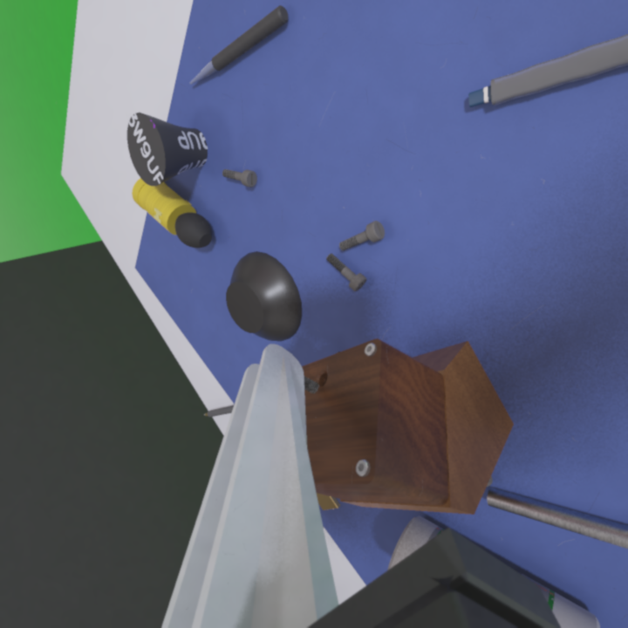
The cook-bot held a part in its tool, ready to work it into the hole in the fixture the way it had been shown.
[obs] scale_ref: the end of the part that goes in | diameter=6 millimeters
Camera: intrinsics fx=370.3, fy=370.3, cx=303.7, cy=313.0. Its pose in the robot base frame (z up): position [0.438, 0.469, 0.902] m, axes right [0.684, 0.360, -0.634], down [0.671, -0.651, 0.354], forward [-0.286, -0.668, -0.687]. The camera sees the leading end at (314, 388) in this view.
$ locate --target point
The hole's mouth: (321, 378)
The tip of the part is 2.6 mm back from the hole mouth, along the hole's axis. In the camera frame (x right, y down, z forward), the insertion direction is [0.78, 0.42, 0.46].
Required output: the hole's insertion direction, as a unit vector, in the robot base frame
[0.68, -0.30, -0.67]

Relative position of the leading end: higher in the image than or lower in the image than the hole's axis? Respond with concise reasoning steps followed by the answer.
Leading end at (314, 388), hole at (321, 378)
Gap along the axis ≈ 2.6 mm
Pushed straight in, it lands at (318, 389)
Its miss has a component of 11.1 px toward the bottom of the picture
Scale that way ≈ 2.01 px/mm
Offset = 11.1 / 2.01 = 5.5 mm
Answer: lower

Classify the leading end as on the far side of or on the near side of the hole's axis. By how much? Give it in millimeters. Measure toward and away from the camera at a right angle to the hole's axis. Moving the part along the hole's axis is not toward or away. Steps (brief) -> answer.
Leading end at (314, 388), hole at (321, 378)
Gap along the axis ≈ 2.6 mm
Pushed straight in, it lands at (318, 389)
Its miss has a component of 1.4 px to the near side
Scale that way ≈ 1.13 px/mm
Offset = 1.4 / 1.13 = 1.2 mm
Answer: 1.2 mm to the near side

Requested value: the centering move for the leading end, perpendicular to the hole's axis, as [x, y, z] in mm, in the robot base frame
[-2.9, 2.6, -4.1]
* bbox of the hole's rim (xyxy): [317, 372, 326, 385]
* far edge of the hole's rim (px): (318, 377)
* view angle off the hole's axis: 56°
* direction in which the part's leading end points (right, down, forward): [0.74, 0.46, 0.48]
